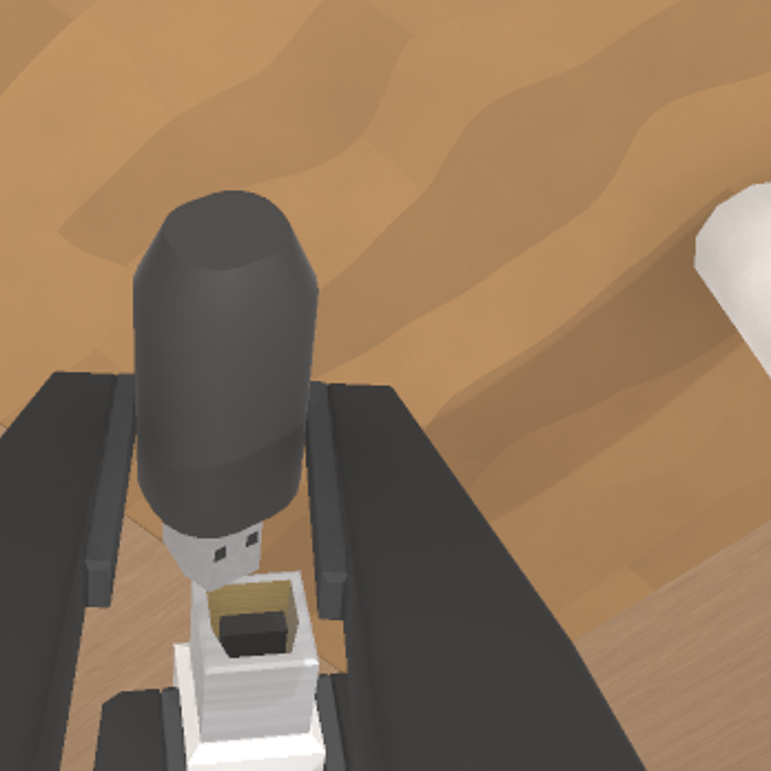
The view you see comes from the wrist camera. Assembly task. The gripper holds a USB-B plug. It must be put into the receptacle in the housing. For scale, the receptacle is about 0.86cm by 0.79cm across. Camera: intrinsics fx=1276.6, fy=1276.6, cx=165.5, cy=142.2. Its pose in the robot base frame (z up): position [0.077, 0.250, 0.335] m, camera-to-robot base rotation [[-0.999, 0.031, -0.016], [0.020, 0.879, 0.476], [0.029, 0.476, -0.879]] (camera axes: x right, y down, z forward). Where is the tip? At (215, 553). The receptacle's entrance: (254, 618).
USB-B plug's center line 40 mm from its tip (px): (226, 253)
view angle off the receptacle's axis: 33°
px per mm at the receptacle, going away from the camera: 9.1
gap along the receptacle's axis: 0.003 m
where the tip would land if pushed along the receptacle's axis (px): (214, 573)
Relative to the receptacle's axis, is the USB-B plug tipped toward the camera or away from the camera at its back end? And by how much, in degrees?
0°
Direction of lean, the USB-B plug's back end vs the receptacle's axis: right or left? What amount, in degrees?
left, 1°
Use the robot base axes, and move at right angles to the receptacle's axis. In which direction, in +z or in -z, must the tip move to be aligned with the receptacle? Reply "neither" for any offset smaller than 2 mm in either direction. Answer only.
+z
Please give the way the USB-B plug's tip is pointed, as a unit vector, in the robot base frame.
[0.01, 0.99, -0.15]
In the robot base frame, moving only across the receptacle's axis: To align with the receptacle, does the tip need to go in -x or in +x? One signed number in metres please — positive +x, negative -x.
-0.004
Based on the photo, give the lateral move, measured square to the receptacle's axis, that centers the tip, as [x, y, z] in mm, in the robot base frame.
[-3.6, 0.9, 5.0]
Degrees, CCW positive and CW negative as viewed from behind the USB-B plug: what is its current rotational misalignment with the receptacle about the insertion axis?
23°
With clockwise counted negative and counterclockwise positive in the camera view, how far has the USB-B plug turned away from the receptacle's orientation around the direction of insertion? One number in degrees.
+23°
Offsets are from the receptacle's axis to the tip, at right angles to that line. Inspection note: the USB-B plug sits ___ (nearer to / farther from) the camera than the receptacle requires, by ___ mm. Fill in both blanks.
Farther from, 5 mm
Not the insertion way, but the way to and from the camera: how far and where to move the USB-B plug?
5 mm closer to the camera
